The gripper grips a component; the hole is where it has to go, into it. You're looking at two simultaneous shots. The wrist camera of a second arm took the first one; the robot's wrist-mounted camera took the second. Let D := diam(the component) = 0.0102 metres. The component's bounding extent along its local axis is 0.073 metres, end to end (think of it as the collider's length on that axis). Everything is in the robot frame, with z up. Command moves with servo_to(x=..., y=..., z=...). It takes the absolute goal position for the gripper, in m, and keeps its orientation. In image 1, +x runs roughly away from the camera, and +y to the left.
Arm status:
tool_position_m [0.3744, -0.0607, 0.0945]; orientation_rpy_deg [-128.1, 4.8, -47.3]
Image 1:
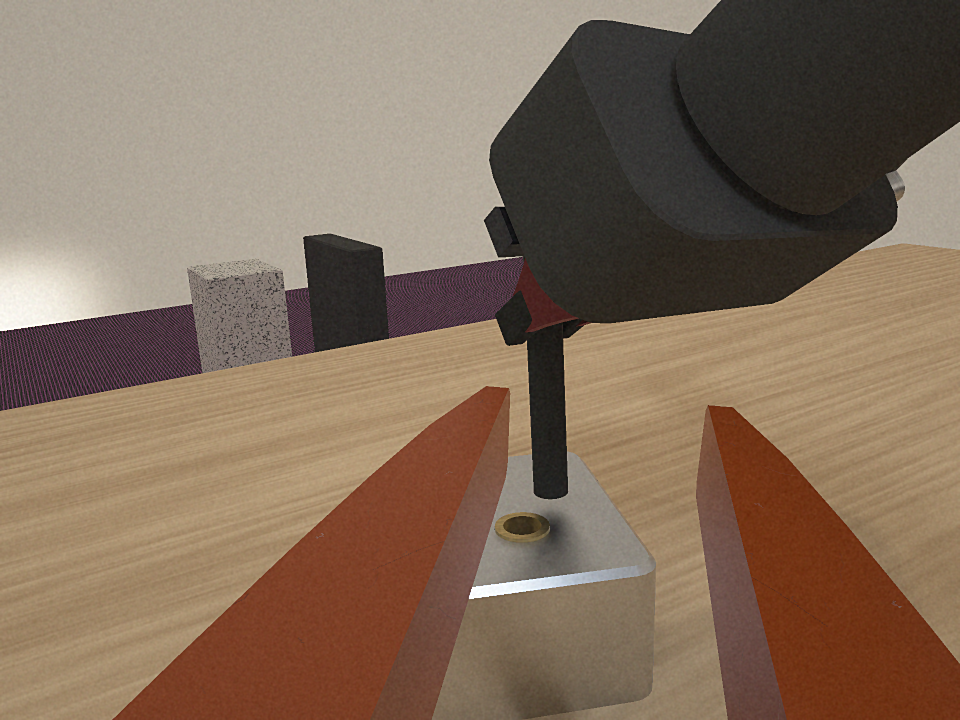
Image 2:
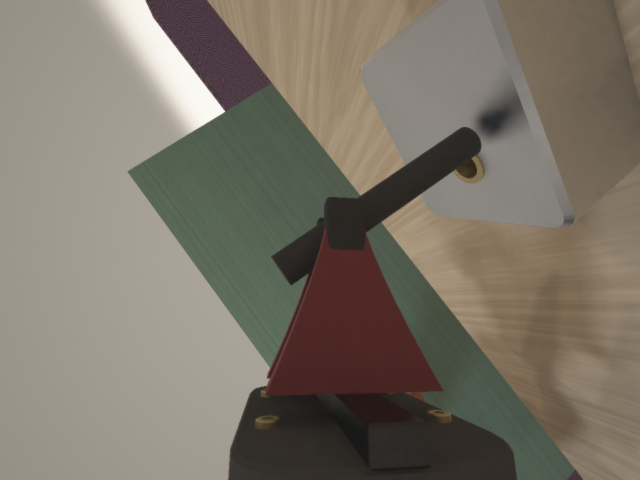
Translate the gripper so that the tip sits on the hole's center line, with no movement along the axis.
servo_to(x=0.3609, y=-0.0533, z=0.0945)
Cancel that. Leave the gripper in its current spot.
servo_to(x=0.3744, y=-0.0607, z=0.0945)
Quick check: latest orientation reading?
[-128.1, 4.8, -47.3]
